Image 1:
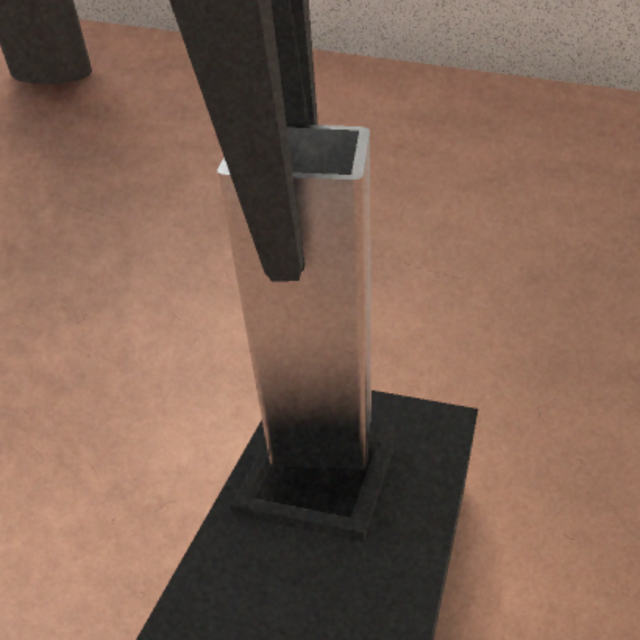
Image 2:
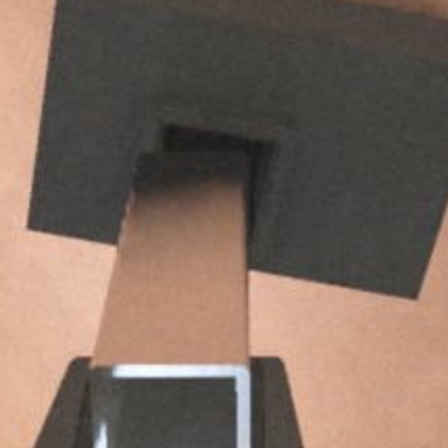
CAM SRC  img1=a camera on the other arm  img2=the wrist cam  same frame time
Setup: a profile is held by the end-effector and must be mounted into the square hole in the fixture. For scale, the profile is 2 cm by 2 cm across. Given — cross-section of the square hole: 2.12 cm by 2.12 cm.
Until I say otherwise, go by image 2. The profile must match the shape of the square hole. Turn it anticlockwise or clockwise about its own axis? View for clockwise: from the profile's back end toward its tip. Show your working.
Across its tip, its midline runs from (139, 200) to (248, 200)
Matched to the square hole, that would run from (140, 191) to (247, 209)
So it's rolled about 11° anticlockwise
Answer: clockwise

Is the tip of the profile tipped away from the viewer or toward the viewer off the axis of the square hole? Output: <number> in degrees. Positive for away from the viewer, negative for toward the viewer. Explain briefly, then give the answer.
If it were straight, the profile would be seen about 29° from end-on
It's seen about 30° from end-on
Its back end leans 30 - 29 = 1° away from the viewer, so its tip points toward the viewer
Answer: -1

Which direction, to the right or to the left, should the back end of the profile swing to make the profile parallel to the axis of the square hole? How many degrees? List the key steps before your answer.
Tip at (194, 200)
50 mm back along its center line: (175, 385)
If it were straight, that would be at (167, 381)
The difference has a component of 8.1 px to the right
At about 7.41 px/mm, that's 8.1 / 7.41 = 1.1 mm
Its back end leans asin(1.1 / 50) = 1° that way, so its tip points to the left
Answer: left, 1°

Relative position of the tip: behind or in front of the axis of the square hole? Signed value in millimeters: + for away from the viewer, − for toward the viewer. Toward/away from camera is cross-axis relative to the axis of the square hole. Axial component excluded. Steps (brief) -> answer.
Image 2: tip at (194, 200), square hole at (209, 184)
Image 1: tip at (322, 433), square hole at (317, 469)
Let g be the gap along the axis, d the offset away from image 2's camera, and s the offset to the right in image 2
s ≈ -2.5 mm
In image 2 it looks 3.2 mm out along the axis: 0.47 g + 0.88 d + 0.01 s = 3.2
In image 1 it looks 7.5 mm out along the axis: 0.69 g + 0.21 d - 0.69 s = 7.5
Solving: g = 8.7 mm, d = -1.0 mm
Answer: -1.0

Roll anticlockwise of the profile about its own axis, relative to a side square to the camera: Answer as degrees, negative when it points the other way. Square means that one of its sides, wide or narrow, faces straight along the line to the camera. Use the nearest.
6

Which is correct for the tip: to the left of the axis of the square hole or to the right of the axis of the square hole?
left

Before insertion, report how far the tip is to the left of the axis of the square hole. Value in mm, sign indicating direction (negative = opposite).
2.5
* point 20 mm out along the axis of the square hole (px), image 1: (312, 399)
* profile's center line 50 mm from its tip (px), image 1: (303, 203)
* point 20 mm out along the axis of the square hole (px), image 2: (203, 239)
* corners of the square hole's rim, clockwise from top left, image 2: (164, 125), (275, 146), (252, 241), (146, 221)
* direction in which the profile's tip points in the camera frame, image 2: [0.00, -0.39, 0.92]
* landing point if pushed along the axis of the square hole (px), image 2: (197, 178)
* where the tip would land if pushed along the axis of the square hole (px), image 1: (324, 461)
